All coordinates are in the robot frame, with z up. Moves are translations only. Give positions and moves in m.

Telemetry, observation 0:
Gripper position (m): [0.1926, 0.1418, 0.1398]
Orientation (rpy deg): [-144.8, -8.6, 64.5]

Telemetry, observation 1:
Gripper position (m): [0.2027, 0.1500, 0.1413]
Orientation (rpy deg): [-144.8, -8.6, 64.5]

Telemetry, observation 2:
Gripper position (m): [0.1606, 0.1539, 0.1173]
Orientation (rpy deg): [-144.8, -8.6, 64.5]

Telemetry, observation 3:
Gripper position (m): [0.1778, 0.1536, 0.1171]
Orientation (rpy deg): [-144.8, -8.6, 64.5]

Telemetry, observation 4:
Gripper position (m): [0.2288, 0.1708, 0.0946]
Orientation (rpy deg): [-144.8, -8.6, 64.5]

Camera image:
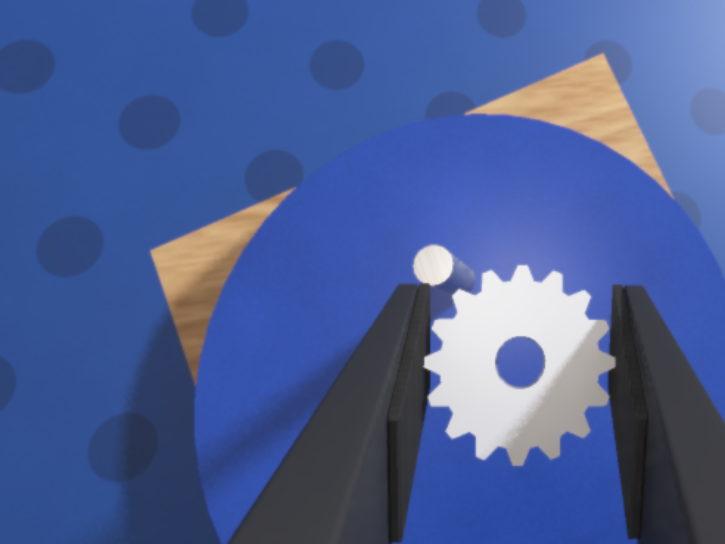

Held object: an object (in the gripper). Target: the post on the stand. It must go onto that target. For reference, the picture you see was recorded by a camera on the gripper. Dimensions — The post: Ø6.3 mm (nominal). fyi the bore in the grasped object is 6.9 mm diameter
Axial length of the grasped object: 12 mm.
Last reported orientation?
[-144.8, -8.6, 64.5]
